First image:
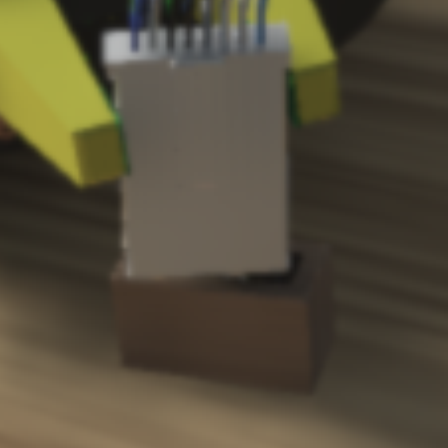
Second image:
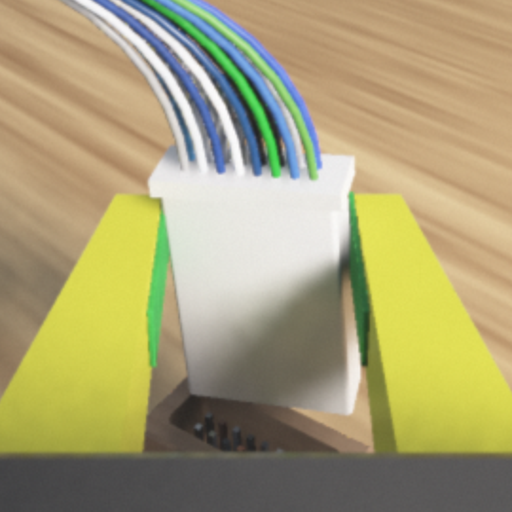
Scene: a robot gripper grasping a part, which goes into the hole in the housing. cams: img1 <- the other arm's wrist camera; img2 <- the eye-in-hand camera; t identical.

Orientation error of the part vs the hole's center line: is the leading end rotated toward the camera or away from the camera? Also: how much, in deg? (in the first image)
1° toward
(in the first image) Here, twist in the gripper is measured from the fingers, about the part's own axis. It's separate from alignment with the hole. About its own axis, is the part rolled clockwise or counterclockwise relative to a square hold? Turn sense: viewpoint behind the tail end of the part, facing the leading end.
Clockwise
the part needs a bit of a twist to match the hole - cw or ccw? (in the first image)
cw
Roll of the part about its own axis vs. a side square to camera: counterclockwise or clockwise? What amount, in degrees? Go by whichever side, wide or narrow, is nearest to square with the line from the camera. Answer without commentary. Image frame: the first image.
1° counterclockwise
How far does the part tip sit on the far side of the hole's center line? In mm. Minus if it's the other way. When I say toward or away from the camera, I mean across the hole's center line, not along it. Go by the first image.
-5
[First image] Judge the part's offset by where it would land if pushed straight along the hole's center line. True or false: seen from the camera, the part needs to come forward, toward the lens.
False
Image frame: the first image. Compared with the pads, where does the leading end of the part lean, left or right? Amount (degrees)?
5° left
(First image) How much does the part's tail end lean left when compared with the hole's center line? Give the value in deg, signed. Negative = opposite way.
-2
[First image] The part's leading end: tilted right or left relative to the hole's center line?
Left
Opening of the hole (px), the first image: x=220, y=259
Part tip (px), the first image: x=207, y=260
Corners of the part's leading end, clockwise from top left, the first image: x=127, y=249, x=284, y=241, x=289, y=272, x=127, y=280
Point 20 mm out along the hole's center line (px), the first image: x=207, y=118
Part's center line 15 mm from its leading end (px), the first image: x=202, y=151
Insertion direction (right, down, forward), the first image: [0.12, 0.87, 0.48]
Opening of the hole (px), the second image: x=252, y=436
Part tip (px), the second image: x=275, y=384
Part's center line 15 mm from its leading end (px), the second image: x=263, y=278
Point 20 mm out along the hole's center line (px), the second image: x=242, y=291
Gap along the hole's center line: 3 mm
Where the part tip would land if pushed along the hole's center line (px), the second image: x=276, y=407
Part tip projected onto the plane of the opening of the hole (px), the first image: x=209, y=283
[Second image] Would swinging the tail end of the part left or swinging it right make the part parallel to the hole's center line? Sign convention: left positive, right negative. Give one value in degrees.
-2
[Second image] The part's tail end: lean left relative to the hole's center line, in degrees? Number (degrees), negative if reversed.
+2
